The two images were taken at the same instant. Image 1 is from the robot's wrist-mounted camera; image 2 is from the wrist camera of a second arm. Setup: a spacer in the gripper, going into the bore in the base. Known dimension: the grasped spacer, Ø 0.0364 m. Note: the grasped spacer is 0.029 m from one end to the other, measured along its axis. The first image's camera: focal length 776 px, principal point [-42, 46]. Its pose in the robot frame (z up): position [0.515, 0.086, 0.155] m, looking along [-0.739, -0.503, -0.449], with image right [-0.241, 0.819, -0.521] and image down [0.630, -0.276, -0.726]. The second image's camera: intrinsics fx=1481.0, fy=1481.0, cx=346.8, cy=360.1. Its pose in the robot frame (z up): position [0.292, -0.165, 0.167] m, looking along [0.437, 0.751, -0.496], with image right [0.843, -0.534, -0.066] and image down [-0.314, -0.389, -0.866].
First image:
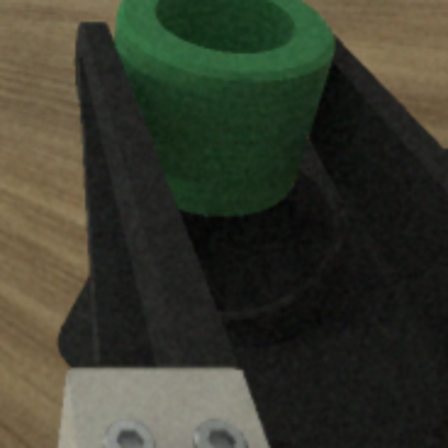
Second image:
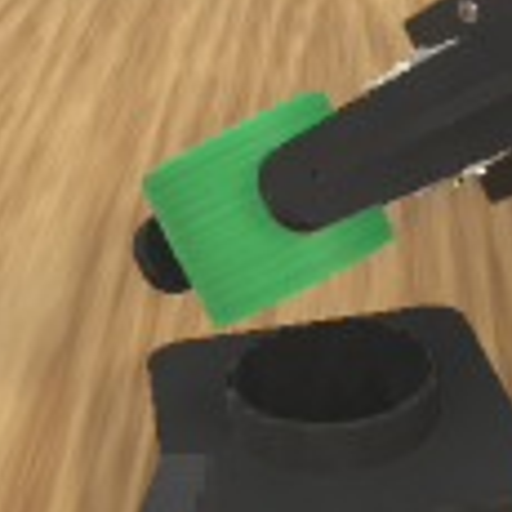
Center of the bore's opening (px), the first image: [235, 230]
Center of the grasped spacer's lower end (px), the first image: [196, 149]
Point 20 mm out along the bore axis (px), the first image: [197, 165]
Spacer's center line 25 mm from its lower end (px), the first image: [219, 38]
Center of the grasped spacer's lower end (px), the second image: [304, 281]
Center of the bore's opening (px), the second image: [332, 369]
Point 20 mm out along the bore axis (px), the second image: [324, 273]
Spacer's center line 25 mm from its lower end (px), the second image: [240, 154]
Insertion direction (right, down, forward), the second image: [0.07, 0.87, 0.50]
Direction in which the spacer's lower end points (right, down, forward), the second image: [0.45, 0.89, 0.11]
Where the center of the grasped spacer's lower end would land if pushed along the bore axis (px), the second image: [313, 377]
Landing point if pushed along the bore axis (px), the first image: [234, 214]
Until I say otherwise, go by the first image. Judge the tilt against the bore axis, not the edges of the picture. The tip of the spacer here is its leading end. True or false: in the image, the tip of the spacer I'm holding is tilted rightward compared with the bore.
False
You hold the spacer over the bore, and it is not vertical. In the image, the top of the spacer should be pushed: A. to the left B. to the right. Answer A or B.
A
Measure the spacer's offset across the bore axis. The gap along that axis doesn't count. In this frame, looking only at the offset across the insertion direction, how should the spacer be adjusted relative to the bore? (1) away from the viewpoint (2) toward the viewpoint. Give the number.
2
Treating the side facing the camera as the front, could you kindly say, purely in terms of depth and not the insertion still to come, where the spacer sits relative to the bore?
Behind it
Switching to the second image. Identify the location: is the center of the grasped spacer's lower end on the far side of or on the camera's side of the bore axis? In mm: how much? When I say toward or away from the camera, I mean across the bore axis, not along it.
Camera's side, 2.3 mm
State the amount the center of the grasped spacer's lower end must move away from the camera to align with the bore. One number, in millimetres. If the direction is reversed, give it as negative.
+2.3
